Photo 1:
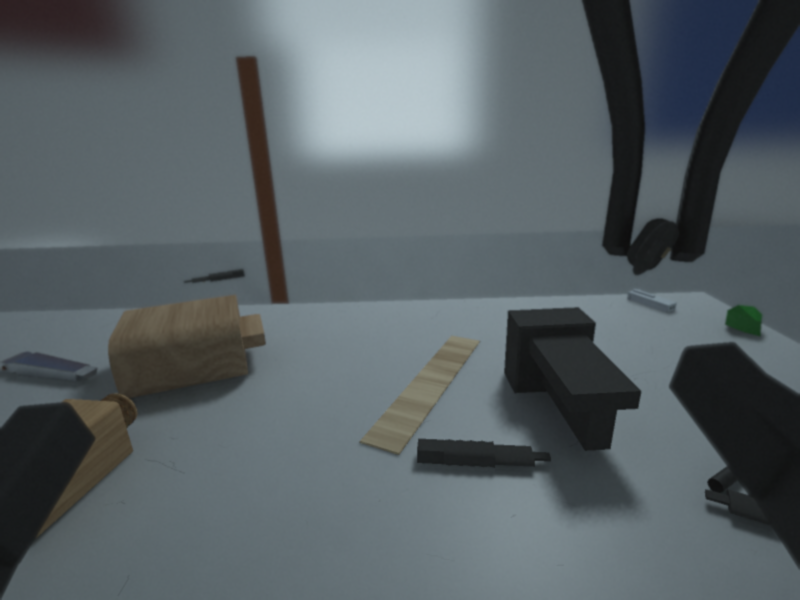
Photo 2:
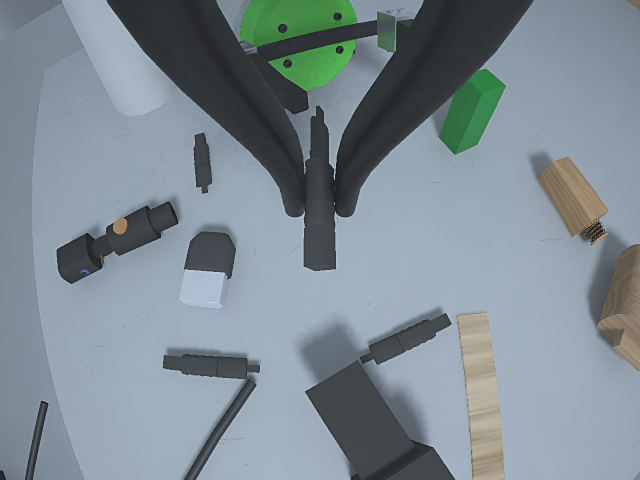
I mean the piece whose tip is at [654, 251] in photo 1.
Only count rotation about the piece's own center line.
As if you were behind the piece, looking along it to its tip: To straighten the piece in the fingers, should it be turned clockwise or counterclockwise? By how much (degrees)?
Clockwise, 25°
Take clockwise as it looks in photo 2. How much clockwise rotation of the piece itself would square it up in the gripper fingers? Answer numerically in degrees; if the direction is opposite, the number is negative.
25
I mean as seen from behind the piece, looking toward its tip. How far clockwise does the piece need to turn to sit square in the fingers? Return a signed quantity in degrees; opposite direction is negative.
25
